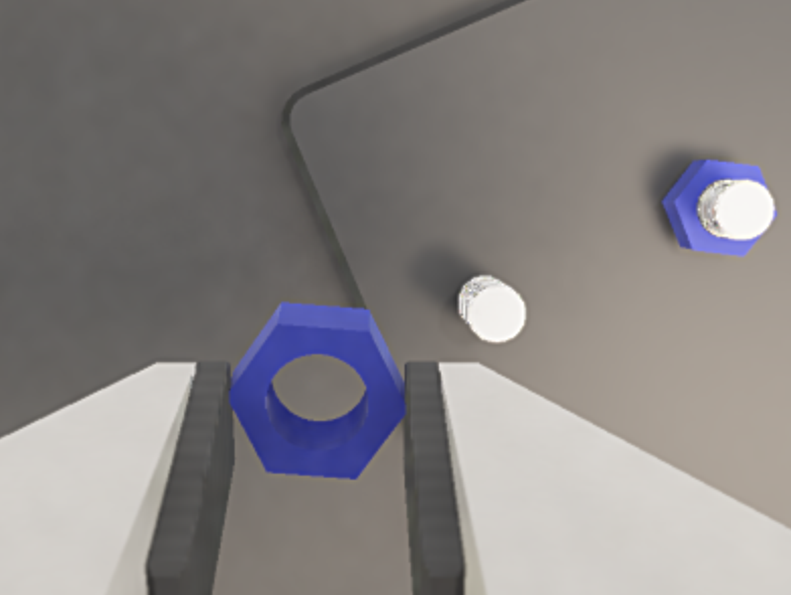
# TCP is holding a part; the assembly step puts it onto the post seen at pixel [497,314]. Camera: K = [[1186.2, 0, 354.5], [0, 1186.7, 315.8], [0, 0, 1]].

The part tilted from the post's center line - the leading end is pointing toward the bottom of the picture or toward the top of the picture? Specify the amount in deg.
Up, 9 deg
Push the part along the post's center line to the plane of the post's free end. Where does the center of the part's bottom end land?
[327, 303]
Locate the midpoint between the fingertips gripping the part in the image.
[318, 409]
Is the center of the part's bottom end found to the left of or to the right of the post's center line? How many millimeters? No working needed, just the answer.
Left, 17.4 mm
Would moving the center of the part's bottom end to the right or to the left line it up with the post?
Right
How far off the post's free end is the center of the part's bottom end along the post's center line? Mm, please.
Hard to tell from nearly end-on: about 37 to 51 mm. A look from the side would settle it.
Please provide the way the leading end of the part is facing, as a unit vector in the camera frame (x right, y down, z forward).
[0.00, -0.28, 0.96]
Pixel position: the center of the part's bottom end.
[319, 375]
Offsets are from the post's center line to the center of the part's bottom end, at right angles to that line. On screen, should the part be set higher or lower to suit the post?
lower
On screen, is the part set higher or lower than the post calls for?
higher
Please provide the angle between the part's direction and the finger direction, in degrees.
9 deg
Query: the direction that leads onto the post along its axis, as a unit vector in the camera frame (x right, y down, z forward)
[-0.01, -0.12, 0.99]
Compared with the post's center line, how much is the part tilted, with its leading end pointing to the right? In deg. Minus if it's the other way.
1
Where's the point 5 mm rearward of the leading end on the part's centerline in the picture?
[317, 402]
